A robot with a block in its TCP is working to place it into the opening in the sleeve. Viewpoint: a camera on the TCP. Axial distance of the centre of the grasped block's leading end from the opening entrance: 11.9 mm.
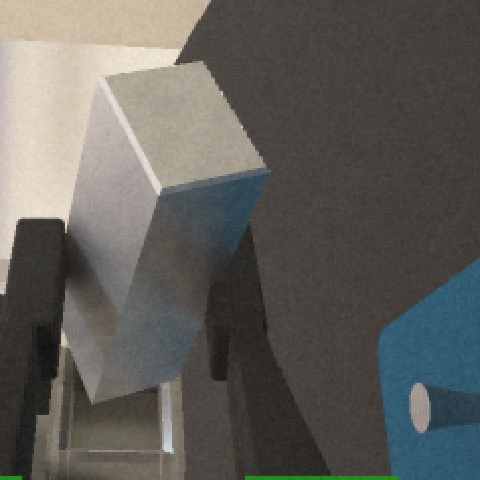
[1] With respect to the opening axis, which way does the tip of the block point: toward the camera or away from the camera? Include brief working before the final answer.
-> If it were straight, the block would be seen about 43° from end-on
It's seen about 31° from end-on
Its tail end leans 43 - 31 = 12° toward the camera, so its tip points away from the camera
Final answer: Away

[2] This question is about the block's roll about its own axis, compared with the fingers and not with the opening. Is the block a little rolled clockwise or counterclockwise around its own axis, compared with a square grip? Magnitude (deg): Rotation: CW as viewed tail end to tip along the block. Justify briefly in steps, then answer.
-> Across its tip, its midline runs from [73, 352] to [150, 331]
Square in the fingers, that would run from [71, 337] to [153, 345]
So it's rolled about 22° counterclockwise
Final answer: Counterclockwise, 22°

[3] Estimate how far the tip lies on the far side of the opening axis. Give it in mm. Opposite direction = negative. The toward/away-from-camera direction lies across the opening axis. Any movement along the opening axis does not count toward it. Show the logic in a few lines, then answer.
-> Tip at [112, 341], opening at [116, 394]
Gap along the axis ≈ 11.9 mm
Pushed straight in, it lands at [111, 386]
Its miss has a component of 8.2 px away from the camera
Scale that way ≈ 4.31 px/mm
Offset = 8.2 / 4.31 = 1.9 mm
Final answer: 1.9

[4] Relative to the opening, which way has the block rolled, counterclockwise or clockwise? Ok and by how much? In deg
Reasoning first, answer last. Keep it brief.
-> Across its tip, its midline runs from [73, 352] to [150, 331]
Matched to the opening, that would run from [71, 336] to [153, 346]
So it's rolled about 24° counterclockwise
Final answer: Counterclockwise, 24°

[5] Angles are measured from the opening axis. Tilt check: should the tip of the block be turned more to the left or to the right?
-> right

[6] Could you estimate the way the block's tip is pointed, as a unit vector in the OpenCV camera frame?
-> [-0.18, 0.63, 0.75]

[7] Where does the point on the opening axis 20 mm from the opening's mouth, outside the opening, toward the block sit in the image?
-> [118, 317]
